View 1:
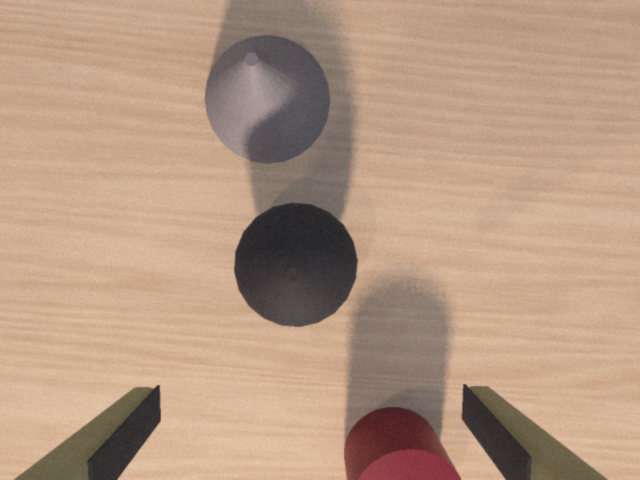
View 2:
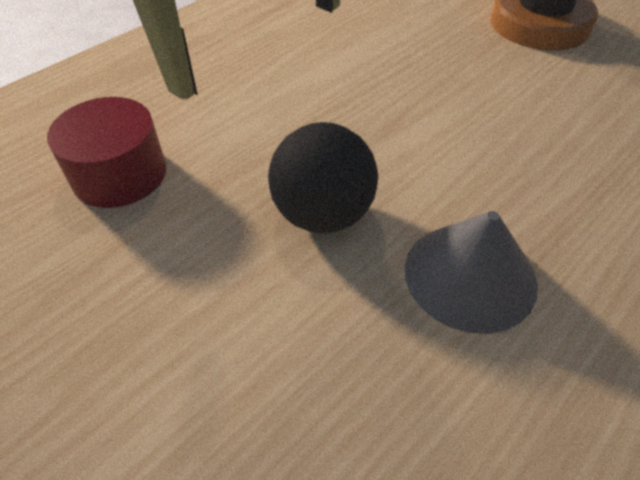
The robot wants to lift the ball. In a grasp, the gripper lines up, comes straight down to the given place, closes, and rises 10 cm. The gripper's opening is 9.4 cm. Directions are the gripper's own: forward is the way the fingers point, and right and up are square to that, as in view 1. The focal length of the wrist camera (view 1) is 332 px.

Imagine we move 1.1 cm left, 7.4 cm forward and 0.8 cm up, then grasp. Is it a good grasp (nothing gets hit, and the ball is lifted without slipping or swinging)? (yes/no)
no

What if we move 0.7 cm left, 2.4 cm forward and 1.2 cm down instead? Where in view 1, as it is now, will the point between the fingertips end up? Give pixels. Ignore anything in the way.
[294, 395]

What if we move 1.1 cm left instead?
[277, 402]

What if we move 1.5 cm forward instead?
[312, 378]

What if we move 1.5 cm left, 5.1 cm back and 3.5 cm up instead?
[215, 370]

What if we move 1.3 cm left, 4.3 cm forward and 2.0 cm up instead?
[282, 303]

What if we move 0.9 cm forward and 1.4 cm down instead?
[312, 424]
